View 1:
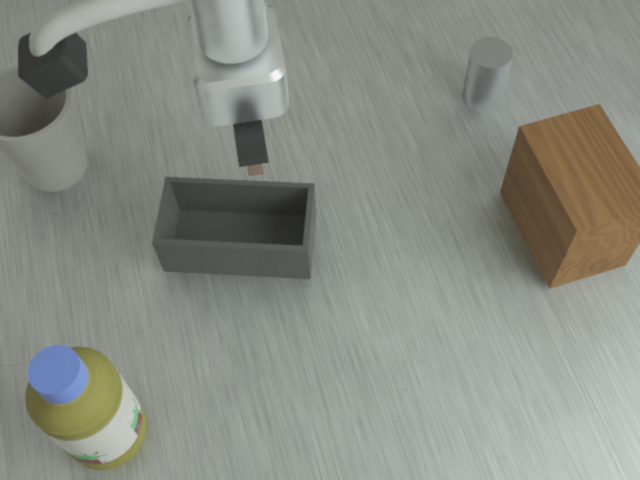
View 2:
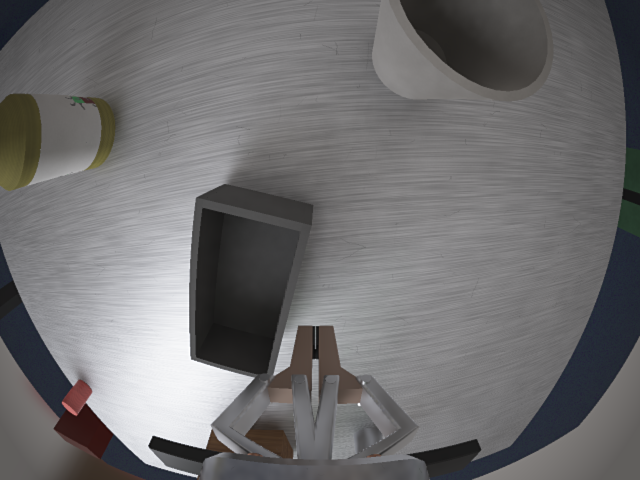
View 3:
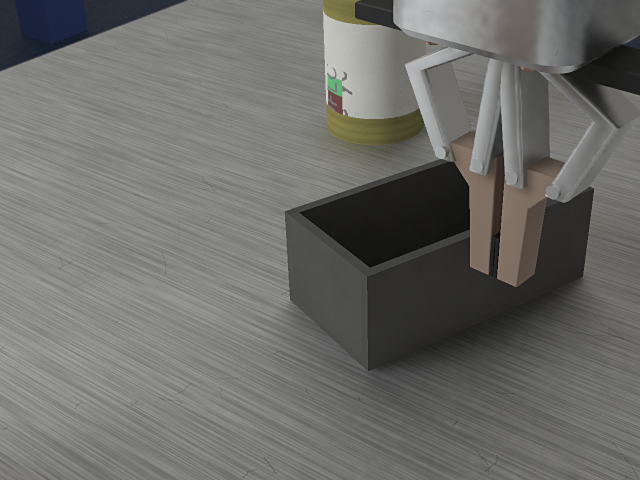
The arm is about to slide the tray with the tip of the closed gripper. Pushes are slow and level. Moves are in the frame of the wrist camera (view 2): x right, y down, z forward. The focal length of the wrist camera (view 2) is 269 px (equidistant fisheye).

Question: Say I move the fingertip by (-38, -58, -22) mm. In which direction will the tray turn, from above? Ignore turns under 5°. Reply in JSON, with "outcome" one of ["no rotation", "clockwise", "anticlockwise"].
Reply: {"outcome": "anticlockwise"}

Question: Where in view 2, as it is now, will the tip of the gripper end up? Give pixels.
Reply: (235, 228)

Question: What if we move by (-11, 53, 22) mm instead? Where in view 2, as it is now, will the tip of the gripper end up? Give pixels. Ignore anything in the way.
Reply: (301, 391)

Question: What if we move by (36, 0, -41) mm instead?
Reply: (396, 361)

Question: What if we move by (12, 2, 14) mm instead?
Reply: (335, 329)

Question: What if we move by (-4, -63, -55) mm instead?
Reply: (299, 208)

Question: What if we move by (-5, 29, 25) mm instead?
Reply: (308, 359)

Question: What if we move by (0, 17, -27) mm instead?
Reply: (314, 382)

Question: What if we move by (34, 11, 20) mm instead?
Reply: (367, 337)
